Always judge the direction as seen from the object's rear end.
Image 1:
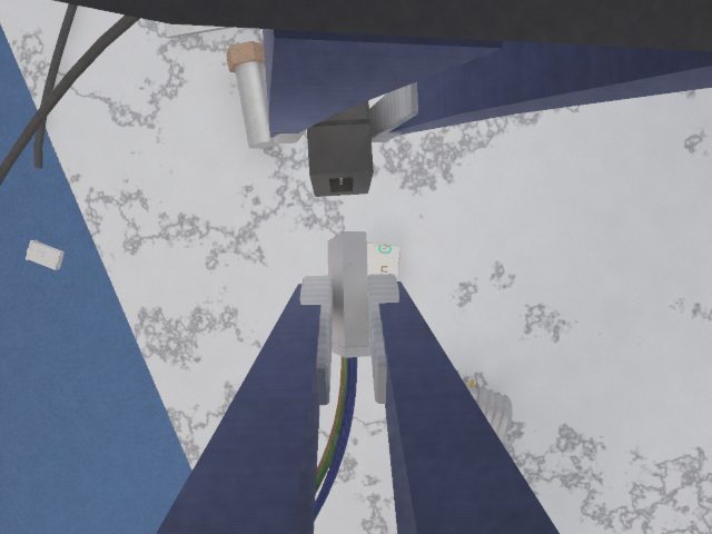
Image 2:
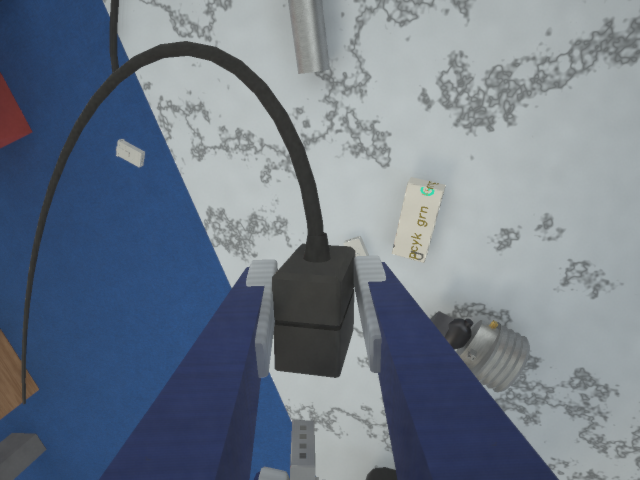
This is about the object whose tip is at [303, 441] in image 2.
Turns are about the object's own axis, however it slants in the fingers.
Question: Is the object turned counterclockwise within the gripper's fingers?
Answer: No
